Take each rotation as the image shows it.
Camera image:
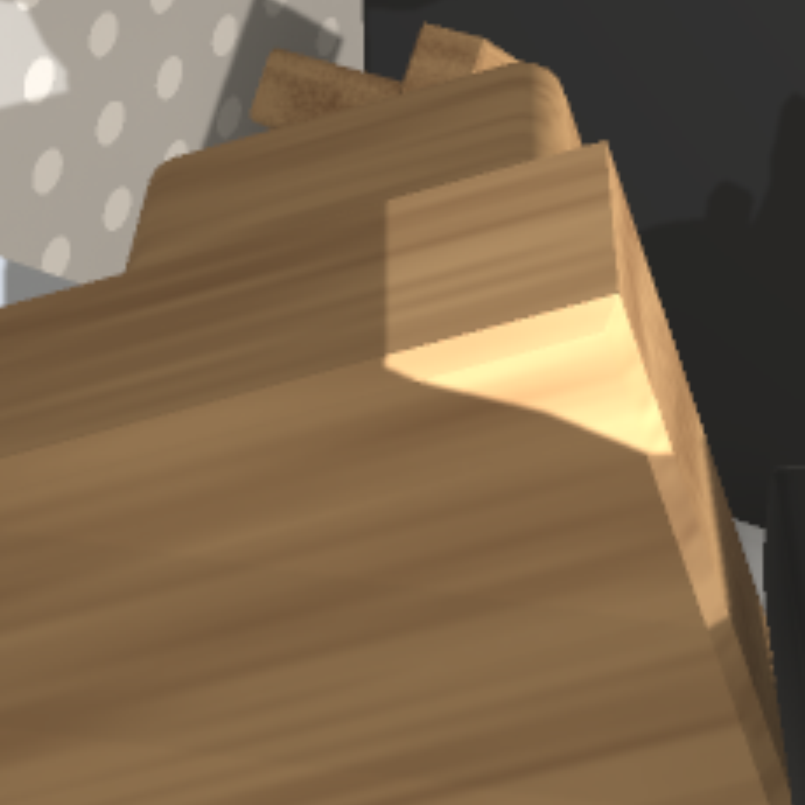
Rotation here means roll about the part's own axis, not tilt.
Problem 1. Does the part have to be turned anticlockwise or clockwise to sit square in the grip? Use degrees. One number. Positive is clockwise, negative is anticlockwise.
+19
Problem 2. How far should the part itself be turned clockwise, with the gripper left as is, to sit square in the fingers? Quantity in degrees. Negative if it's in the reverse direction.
+19
